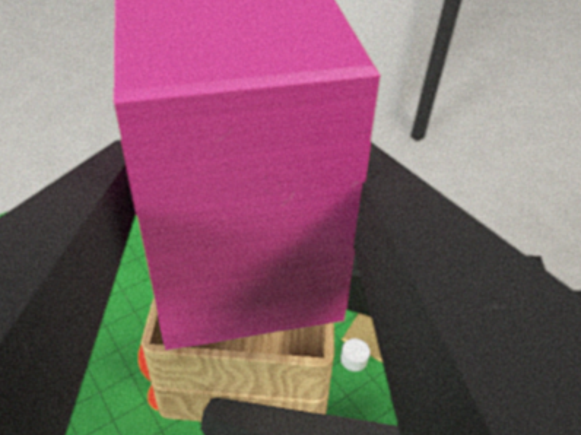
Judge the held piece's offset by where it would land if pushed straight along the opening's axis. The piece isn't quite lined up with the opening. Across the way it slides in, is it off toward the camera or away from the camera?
toward
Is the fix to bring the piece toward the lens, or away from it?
Away from the lens, 5 mm.
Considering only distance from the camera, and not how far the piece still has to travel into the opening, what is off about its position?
It is too close to the camera
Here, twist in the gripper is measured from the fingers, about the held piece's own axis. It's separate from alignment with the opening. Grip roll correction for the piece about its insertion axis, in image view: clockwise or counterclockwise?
clockwise
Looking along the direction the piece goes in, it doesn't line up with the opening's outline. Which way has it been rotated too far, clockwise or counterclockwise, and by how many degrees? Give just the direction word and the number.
counterclockwise 16
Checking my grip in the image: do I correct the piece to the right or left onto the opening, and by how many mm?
Right, 1 mm
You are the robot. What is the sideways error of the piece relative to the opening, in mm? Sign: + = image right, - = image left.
-1 mm
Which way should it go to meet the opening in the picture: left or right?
Right
